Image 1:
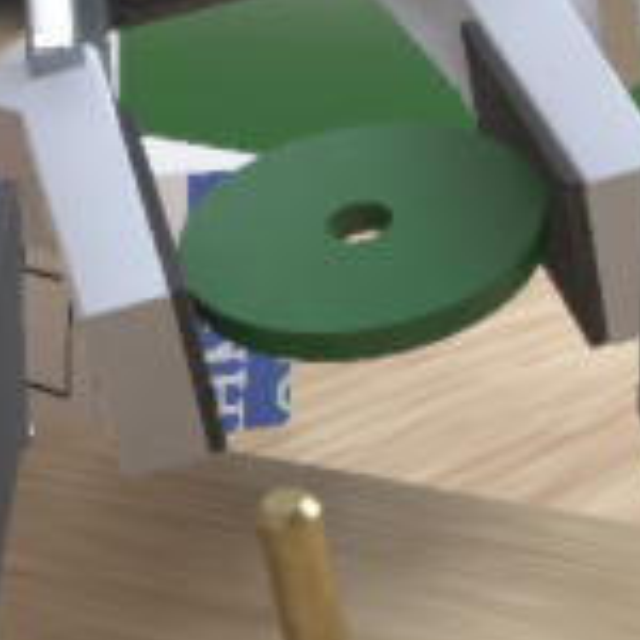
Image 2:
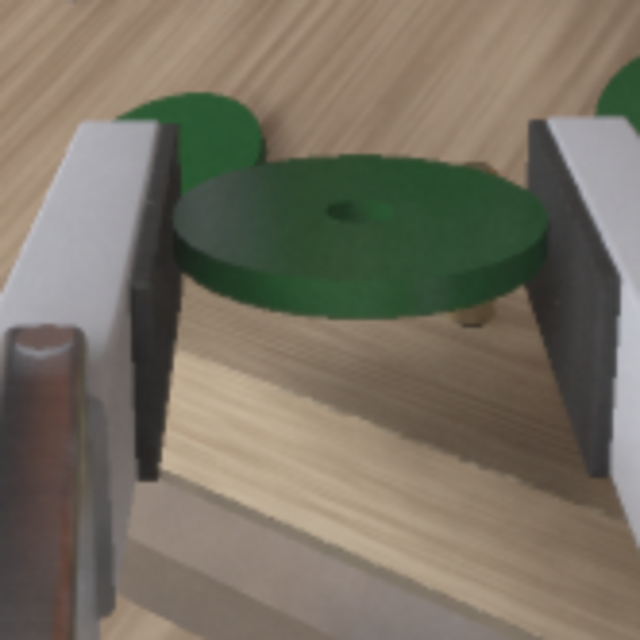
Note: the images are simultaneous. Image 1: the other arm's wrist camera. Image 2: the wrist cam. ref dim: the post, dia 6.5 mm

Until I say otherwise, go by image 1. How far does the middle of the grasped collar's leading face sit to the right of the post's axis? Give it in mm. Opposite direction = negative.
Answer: 13.7

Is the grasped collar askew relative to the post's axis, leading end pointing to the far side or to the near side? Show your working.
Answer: Leading end at (364,252)
10 mm back along its center line: (350,176)
If it were straight, that would be at (349,174)
The difference has a component of 1.7 px to the near side
At about 4.57 px/mm, that's 1.7 / 4.57 = 0.4 mm
Its tail end leans asin(0.4 / 10) = 2° that way, so its leading end points to the far side
Answer: Far side

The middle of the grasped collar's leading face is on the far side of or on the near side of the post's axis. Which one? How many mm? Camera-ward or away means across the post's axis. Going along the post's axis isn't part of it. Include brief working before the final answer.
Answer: Image 1: leading end at (364,252), post at (283,501)
Image 2: leading end at (359,247), post at (475,167)
Let g be the gap along the axis, d the offset away from image 1's camera, and s the offset to the right in image 1
s ≈ 13.7 mm
In image 1 it looks 24.3 mm out along the axis: 0.8 g + 0.6 d - 0.02 s = 24.3
In image 2 it looks -9.1 mm out along the axis: 0.94 g - 0.34 d - 0.01 s = -9.1
Solving: g = 3.6 mm, d = 36.2 mm
Answer: Far side, 36.2 mm

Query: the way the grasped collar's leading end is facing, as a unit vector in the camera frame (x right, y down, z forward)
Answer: [0.18, 0.85, 0.50]

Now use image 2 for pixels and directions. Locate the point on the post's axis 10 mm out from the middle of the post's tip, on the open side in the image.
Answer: (477,94)

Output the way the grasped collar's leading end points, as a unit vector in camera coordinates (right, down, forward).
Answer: [0.01, 0.96, 0.26]

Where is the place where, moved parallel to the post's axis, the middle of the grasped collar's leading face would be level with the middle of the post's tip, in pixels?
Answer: (359,278)

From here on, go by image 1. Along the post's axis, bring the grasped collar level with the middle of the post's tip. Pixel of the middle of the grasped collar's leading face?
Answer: (370,280)

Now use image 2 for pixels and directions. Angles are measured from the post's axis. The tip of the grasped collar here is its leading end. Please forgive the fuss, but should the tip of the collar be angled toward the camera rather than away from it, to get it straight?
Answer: No

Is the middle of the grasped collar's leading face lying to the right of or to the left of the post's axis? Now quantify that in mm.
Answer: Left, 13.6 mm

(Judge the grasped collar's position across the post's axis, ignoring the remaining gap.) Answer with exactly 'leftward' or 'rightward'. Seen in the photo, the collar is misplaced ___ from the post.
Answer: leftward
